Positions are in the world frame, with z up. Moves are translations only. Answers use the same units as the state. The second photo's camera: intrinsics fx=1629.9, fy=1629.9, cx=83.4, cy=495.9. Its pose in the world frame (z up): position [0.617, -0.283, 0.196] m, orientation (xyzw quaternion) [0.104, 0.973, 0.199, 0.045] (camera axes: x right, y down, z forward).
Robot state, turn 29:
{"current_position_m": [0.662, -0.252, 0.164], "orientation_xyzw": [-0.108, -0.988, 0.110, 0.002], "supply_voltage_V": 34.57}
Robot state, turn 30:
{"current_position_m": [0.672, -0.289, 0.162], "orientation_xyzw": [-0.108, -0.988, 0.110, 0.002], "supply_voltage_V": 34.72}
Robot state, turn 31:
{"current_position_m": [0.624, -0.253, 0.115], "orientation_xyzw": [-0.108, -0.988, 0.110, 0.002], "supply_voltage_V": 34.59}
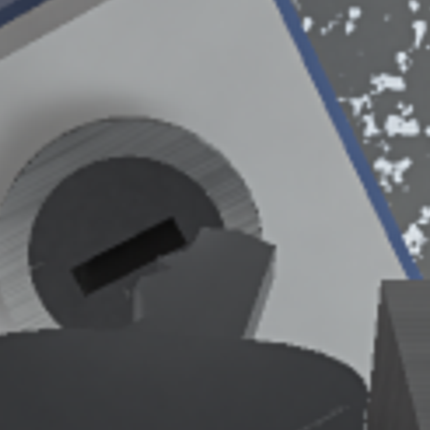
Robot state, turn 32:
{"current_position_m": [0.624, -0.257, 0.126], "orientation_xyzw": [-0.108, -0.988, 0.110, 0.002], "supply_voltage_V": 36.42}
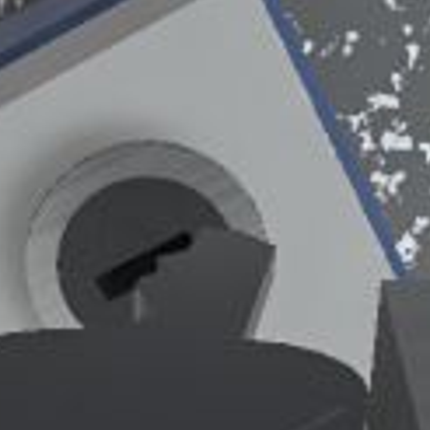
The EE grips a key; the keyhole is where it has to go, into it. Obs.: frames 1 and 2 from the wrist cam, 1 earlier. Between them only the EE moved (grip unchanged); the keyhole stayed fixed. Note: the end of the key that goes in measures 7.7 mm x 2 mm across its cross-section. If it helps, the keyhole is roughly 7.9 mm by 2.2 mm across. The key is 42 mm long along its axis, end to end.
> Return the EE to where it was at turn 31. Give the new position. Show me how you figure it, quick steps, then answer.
Now at [0.624, -0.257, 0.126]
Move by [0.000, 0.004, -0.011]
x: 0.624 + 0.000 = 0.624
y: -0.257 + 0.004 = -0.253
z: 0.126 - 0.011 = 0.115
Answer: [0.624, -0.253, 0.115]

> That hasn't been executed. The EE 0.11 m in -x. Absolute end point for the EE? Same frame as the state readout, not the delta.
[0.514, -0.257, 0.126]

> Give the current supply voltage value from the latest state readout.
36.42 V
